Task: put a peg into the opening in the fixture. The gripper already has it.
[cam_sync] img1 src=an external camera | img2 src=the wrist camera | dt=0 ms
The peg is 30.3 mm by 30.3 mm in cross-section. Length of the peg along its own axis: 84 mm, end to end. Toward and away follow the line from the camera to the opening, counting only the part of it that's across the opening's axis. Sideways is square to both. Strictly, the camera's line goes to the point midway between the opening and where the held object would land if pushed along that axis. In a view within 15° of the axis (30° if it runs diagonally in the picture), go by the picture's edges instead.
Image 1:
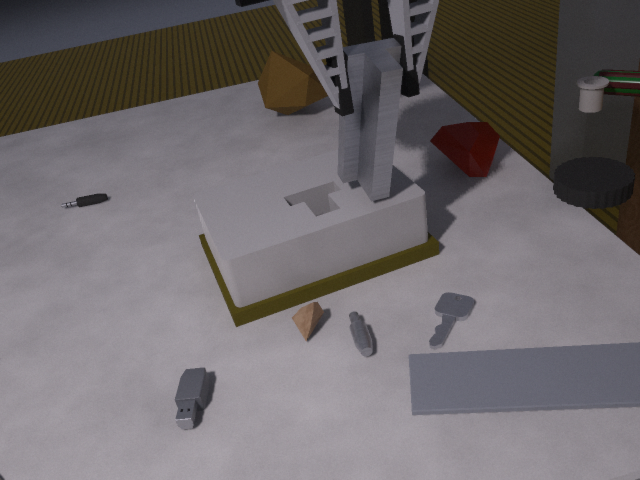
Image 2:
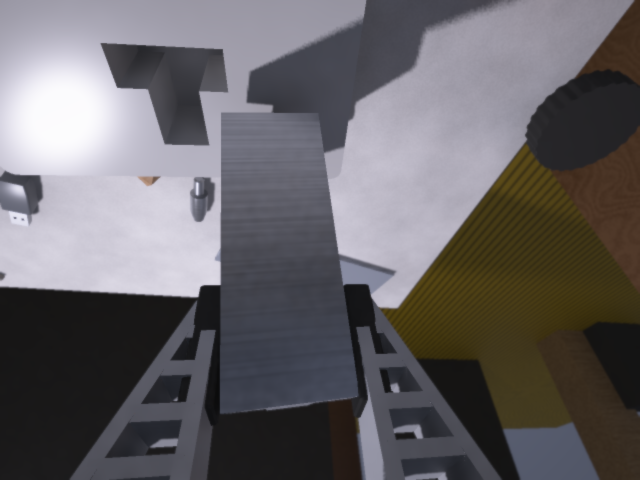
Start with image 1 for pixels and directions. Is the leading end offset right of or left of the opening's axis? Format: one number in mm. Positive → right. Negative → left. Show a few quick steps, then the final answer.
Leading end at (369, 183), opening at (318, 200)
Gap along the axis ≈ 6.8 mm
Pushed straight in, it lands at (371, 193)
Its miss has a component of 53.4 px right
Scale that way ≈ 1.63 px/mm
Offset = 53.4 / 1.63 = 32.8 mm
Answer: 32.8
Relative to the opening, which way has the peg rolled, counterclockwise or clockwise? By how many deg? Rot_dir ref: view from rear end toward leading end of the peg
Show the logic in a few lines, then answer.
Across its leading end, its midline runs from (346, 189) to (392, 177)
Matched to the opening, that would run from (347, 189) to (392, 177)
So it's rolled about 1° clockwise
Answer: Clockwise, 1°
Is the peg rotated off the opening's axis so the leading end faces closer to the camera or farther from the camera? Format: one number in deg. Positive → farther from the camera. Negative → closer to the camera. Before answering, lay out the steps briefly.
If it were straight, the peg would be seen about 62° from end-on
It's seen about 50° from end-on
Its rear end leans 62 - 50 = 12° closer to the camera, so its leading end points farther from the camera
Answer: 12
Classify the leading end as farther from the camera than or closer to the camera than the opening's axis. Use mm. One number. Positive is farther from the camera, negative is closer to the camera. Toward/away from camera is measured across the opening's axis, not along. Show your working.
Image 1: leading end at (369, 183), opening at (318, 200)
Image 2: leading end at (271, 144), opening at (176, 101)
Let g be the gap along the axis, d the offset away from image 1's camera, and s the offset to the right in image 1
s ≈ 32.8 mm
In image 1 it looks 4.6 mm out along the axis: 0.87 g + 0.49 d - 0.02 s = 4.6
In image 2 it looks 0.0 mm out along the axis: 0.54 g - 0.83 d - 0.14 s = 0.0
Solving: g = 6.7 mm, d = -1.2 mm
Answer: -1.2
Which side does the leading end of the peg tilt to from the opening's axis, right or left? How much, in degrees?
Left, 8°
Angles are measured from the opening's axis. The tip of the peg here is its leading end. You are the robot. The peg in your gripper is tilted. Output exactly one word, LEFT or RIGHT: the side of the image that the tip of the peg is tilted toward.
LEFT
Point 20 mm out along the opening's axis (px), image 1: (313, 171)
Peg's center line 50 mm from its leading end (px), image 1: (375, 113)
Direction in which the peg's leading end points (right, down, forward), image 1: [0.01, 0.70, 0.71]
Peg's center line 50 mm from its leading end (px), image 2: (280, 278)
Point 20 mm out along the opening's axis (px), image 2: (163, 136)
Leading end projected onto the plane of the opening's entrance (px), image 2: (271, 133)
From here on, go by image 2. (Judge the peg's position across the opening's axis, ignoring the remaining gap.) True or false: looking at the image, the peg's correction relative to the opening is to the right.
False
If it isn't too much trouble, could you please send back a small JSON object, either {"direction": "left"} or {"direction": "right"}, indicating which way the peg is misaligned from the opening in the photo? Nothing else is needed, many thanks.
{"direction": "right"}
